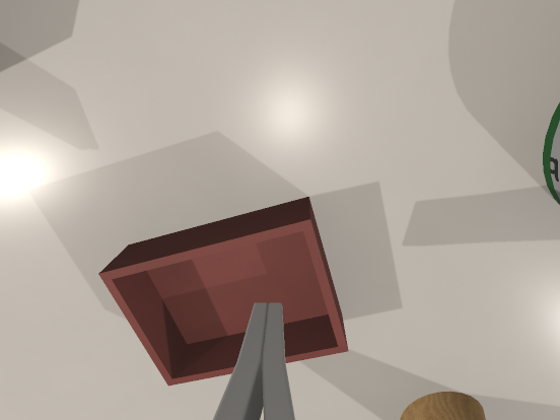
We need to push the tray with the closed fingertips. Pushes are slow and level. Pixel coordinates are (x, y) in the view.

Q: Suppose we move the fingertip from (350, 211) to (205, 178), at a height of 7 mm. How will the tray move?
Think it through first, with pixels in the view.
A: In the view, it goes mostly left.
The center of mass is at (236, 291).
The push's line passes above the center of mass.
Pushing left, above the center of mass, turns it counterclockwise.
Answer: It slides, and turns counterclockwise by about 40° (seen from above).
